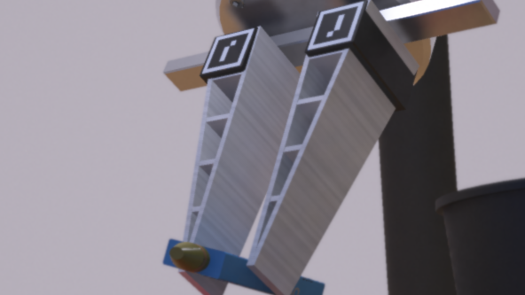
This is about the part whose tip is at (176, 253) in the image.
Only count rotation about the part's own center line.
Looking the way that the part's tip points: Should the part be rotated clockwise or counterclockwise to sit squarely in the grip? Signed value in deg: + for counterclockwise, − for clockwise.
-15
